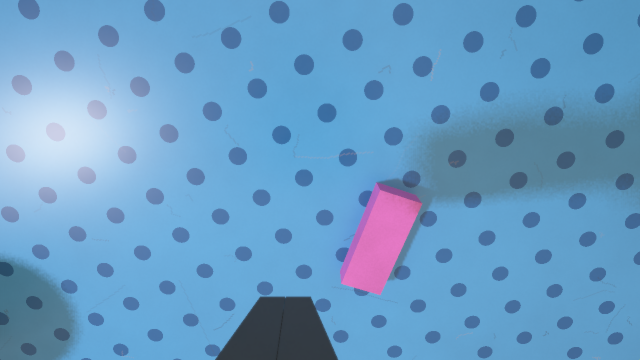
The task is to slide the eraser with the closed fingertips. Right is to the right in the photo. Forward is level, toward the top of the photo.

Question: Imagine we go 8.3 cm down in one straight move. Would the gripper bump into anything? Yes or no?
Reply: Yes
